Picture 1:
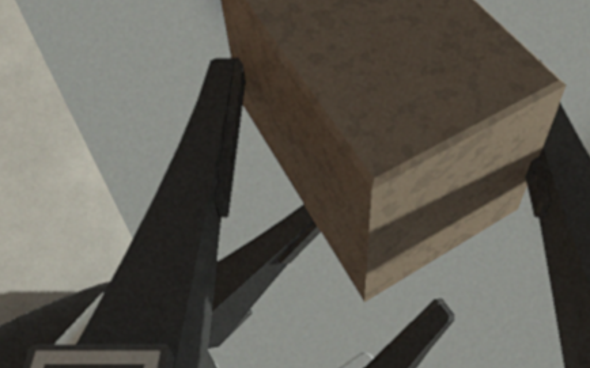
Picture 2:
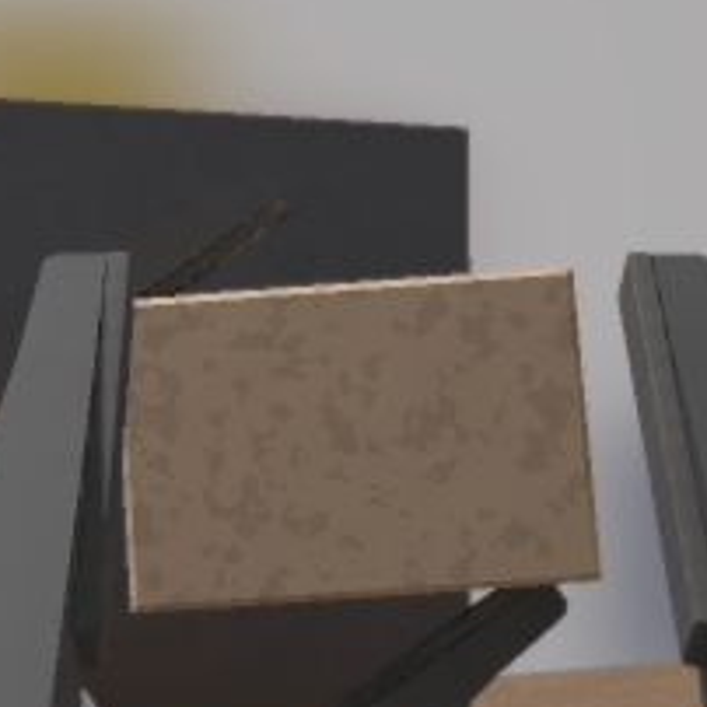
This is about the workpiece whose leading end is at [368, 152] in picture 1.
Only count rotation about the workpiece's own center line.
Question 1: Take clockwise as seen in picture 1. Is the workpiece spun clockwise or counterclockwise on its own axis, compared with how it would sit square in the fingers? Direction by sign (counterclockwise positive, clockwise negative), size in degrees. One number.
31
